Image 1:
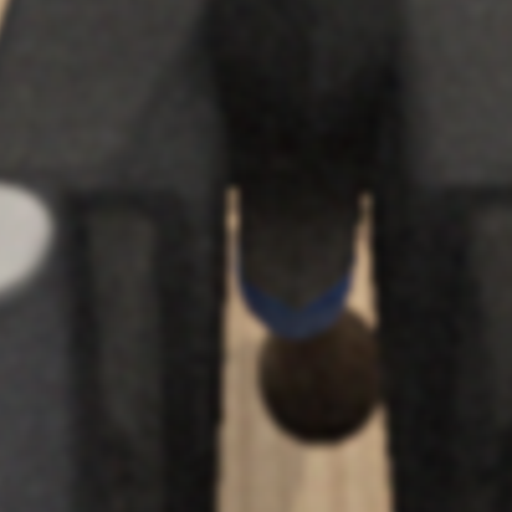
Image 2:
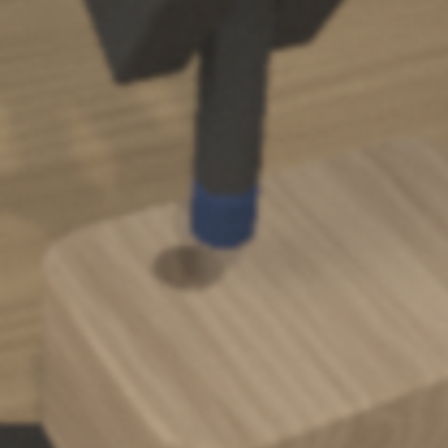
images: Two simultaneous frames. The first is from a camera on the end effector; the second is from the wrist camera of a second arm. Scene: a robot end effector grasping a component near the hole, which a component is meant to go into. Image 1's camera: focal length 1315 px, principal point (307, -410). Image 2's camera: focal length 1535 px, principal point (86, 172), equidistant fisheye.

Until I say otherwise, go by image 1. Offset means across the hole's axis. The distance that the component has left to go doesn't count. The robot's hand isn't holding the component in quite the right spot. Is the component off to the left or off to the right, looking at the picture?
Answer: It's off to the left.
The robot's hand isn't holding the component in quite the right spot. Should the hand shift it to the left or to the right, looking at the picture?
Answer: It should shift it to the right.
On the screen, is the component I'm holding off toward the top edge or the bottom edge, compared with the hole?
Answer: top
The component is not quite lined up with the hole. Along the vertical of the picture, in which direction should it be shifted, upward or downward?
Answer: Downward
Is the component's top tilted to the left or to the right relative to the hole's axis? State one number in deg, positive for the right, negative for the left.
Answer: 0
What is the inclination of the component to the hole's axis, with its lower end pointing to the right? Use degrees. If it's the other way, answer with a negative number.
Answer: 0
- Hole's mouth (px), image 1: (321, 371)
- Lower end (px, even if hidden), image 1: (294, 272)
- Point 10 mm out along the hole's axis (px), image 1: (324, 343)
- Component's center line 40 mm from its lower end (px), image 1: (301, 63)
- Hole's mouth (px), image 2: (189, 267)
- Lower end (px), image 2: (222, 234)
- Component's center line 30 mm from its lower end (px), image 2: (236, 23)
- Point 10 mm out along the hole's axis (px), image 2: (192, 204)
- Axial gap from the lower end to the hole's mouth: 8.0 mm
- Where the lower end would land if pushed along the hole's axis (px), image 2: (218, 284)
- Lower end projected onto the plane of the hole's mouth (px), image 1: (293, 299)
